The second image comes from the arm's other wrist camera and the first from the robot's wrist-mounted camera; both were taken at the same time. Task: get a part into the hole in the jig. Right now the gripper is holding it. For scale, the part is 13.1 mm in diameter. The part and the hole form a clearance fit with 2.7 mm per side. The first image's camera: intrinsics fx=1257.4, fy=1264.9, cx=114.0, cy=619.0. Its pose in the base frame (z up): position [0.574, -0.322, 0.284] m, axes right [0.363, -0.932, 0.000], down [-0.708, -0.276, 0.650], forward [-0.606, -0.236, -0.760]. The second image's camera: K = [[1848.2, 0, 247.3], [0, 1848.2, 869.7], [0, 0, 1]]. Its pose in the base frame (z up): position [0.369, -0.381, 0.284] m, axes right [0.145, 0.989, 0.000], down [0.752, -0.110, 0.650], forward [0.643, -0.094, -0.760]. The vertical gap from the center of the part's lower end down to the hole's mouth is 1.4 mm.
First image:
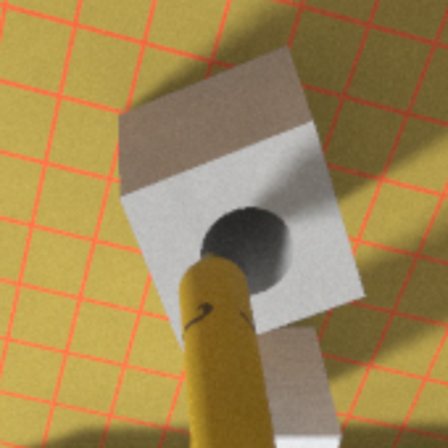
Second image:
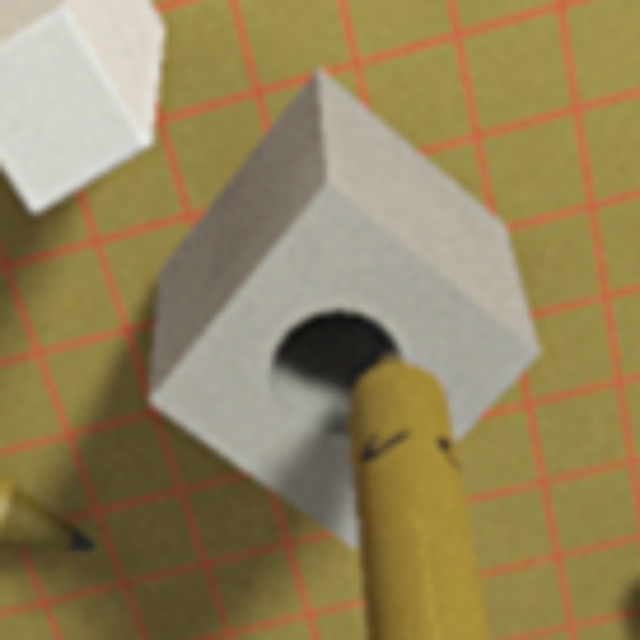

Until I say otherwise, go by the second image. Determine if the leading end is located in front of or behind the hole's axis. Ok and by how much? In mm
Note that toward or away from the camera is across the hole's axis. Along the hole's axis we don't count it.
in front, 2 mm
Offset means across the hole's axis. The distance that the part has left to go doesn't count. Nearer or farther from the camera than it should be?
nearer
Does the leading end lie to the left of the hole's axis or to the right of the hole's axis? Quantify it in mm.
right, 7 mm
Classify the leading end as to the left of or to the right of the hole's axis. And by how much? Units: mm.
right, 7 mm
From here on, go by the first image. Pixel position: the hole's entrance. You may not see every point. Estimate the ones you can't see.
(247, 252)
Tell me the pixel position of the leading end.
(208, 253)
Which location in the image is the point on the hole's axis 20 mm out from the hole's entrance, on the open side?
(255, 298)
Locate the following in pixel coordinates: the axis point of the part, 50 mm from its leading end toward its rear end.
(225, 381)
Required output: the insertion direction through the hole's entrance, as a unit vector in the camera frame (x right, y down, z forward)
[0.00, -0.65, 0.76]
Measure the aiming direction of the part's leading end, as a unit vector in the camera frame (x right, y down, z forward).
[0.00, -0.65, 0.76]
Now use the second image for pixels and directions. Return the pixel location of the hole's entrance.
(336, 373)
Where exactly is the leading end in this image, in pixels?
(390, 354)
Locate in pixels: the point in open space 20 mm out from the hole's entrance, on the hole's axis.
(342, 442)
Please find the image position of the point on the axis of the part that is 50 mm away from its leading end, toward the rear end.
(415, 544)
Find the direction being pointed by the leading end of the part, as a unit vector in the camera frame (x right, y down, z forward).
[0.00, -0.65, 0.76]
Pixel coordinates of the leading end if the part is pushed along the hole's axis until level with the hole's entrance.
(389, 350)
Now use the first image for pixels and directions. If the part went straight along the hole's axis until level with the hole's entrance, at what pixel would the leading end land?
(207, 250)
